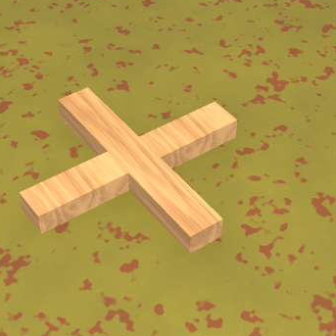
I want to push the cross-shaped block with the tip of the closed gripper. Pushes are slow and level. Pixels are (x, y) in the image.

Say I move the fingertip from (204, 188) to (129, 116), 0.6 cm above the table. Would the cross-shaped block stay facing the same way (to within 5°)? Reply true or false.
false
